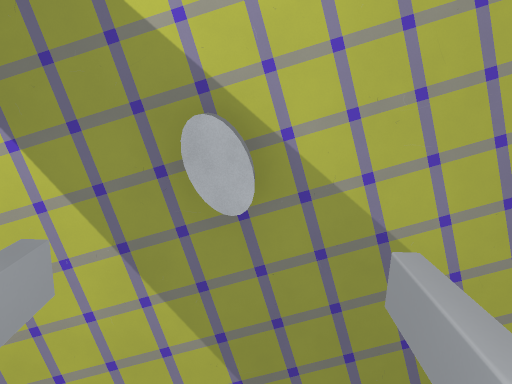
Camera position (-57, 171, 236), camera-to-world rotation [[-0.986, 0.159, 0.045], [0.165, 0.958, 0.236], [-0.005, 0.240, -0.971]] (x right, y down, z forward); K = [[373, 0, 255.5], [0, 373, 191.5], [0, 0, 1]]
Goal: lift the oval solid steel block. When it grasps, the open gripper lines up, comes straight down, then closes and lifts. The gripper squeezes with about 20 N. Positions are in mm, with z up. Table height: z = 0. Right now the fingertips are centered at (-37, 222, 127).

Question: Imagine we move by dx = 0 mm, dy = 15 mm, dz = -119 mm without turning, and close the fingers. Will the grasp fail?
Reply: Yes

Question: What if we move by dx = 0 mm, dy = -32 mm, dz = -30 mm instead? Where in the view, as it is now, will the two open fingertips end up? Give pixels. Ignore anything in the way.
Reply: (70, 155) and (353, 165)
